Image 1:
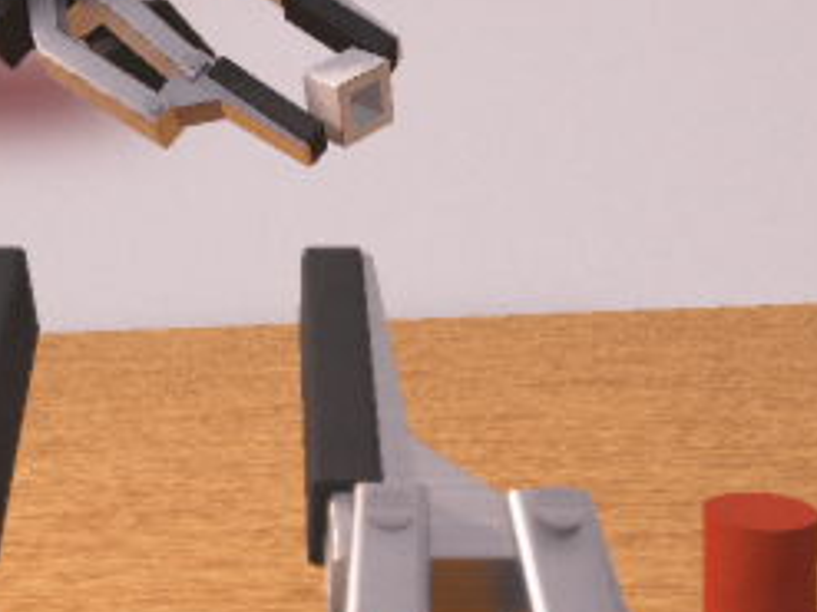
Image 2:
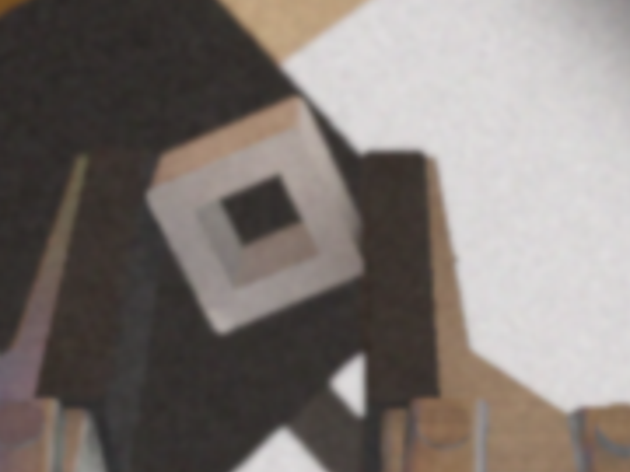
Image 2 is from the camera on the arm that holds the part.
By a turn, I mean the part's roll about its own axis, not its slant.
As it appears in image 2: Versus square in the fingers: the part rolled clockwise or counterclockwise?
Counterclockwise
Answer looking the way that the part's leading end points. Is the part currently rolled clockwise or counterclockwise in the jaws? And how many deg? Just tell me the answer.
24° counterclockwise
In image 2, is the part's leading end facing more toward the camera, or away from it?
Away
